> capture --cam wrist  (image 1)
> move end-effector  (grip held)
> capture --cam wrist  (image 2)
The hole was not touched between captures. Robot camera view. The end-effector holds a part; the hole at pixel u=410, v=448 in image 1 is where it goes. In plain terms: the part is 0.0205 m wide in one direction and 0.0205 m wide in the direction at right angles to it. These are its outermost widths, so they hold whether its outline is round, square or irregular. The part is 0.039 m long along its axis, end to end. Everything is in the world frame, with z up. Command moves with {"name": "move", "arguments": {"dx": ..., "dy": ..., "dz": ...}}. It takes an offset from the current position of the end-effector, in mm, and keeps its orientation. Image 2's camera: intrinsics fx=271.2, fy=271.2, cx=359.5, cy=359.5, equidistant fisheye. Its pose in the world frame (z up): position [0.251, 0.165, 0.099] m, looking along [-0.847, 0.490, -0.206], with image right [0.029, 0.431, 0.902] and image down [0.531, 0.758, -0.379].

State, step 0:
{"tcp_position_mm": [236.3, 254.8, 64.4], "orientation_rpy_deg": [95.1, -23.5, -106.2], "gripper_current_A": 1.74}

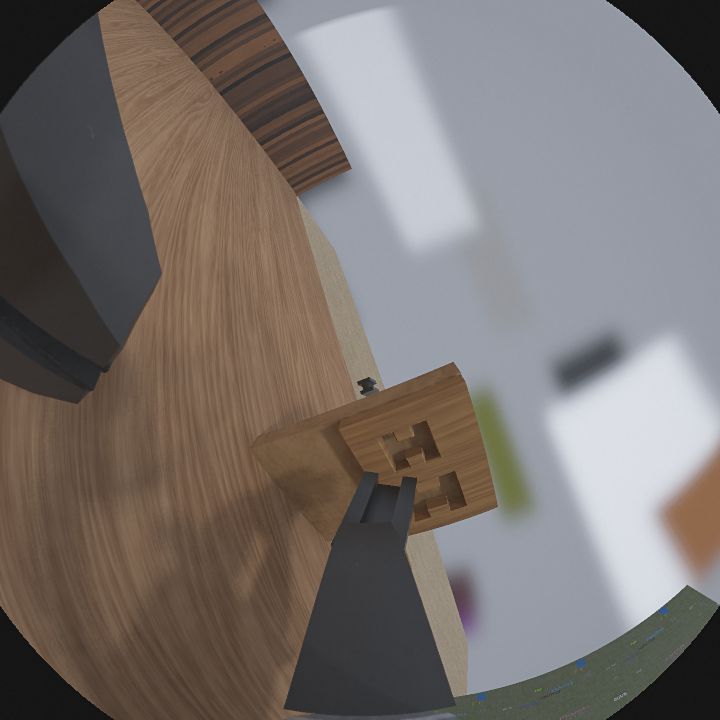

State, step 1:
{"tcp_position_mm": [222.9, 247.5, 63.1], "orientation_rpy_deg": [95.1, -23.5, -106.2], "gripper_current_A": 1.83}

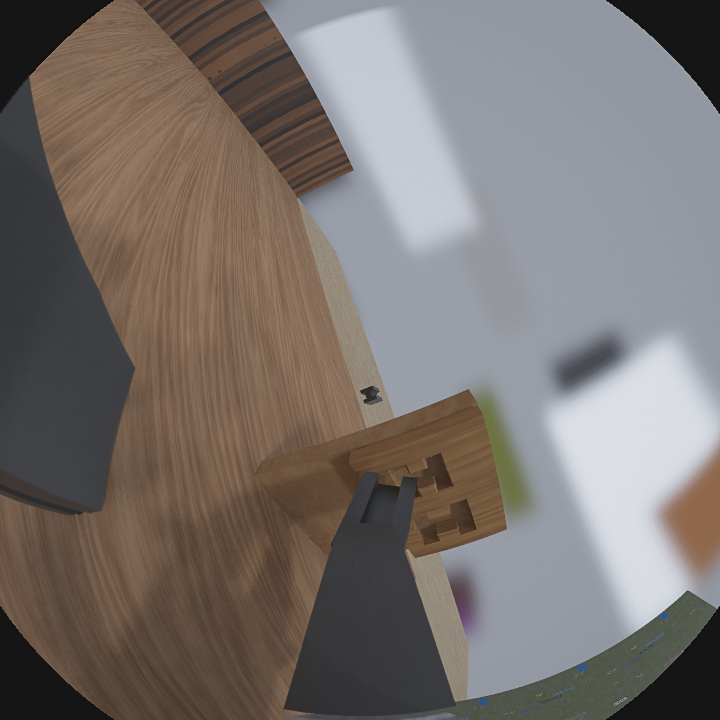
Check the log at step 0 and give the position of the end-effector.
[236.3, 254.8, 64.4]
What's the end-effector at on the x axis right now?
222.9
